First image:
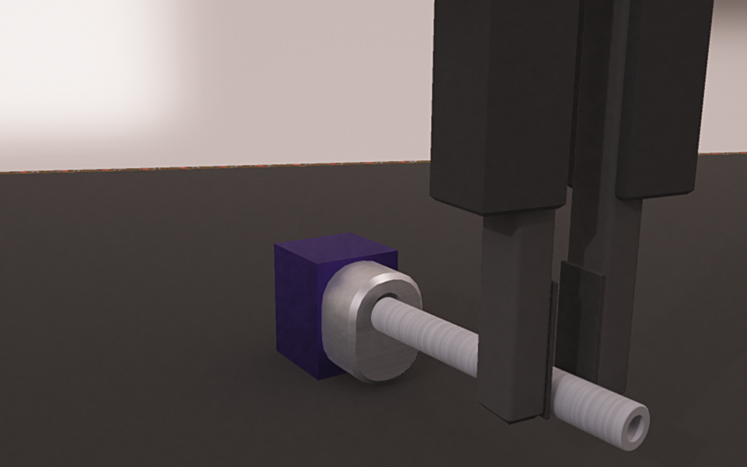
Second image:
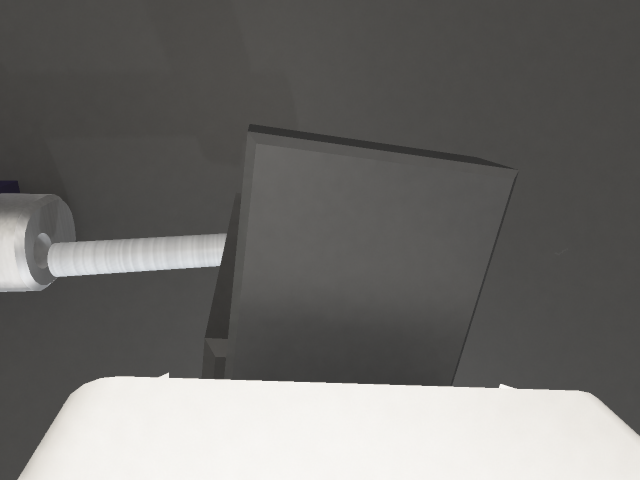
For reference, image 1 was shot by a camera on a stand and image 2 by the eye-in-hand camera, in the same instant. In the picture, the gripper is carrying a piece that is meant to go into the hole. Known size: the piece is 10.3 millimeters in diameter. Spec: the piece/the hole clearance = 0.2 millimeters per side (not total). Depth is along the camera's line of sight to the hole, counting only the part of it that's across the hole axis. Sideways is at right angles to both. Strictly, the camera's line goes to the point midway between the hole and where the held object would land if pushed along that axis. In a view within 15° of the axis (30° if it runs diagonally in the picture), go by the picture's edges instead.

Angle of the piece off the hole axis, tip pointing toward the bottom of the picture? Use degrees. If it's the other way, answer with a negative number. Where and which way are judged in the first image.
1

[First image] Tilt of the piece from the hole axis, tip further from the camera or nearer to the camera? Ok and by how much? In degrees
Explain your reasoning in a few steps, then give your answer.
If it were straight, the piece would be seen about 39° from end-on
It's seen about 42° from end-on
Its back end leans 42 - 39 = 3° further from the camera, so its tip points nearer to the camera
Answer: nearer, 3 deg

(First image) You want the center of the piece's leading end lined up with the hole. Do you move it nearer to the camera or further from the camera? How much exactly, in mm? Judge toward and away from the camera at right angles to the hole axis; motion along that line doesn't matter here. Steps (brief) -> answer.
The first image: tip at (385,314), hole at (387,310)
The second image: tip at (56,259), hole at (43,250)
Let g be the gap along the axis, d the offset away from the first image's camera, and s the offset downward in the first image
s ≈ 1.4 mm
In the first image it looks 0.1 mm out along the axis: 0.63 g + 0.78 d = 0.1
In the second image it looks 3.4 mm out along the axis: 0.9 g + 0.08 d + 0.43 s = 3.4
Solving: g = 3.3 mm, d = -2.6 mm
Answer: further, 2.6 mm
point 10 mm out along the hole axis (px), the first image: (406,319)
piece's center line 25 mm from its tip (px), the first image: (441,340)
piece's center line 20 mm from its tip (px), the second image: (125,255)
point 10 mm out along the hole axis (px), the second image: (79,250)
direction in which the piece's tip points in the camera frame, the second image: [-0.99, 0.06, -0.13]
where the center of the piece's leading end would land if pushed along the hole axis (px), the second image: (44,260)
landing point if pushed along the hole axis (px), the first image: (379,311)

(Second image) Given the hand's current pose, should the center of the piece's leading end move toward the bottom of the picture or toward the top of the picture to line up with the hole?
up

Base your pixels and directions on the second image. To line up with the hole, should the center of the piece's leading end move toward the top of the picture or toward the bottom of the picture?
up
